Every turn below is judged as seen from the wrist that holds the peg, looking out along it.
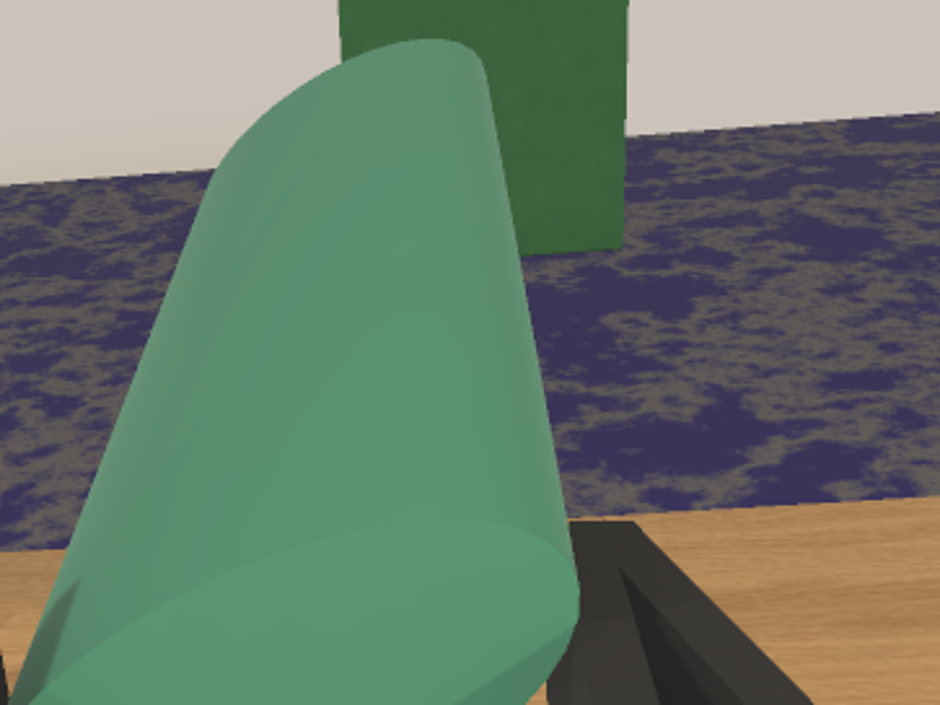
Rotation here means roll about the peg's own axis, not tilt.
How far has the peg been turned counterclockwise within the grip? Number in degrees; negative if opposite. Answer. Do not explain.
29
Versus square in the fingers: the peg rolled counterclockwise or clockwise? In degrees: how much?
counterclockwise, 29°
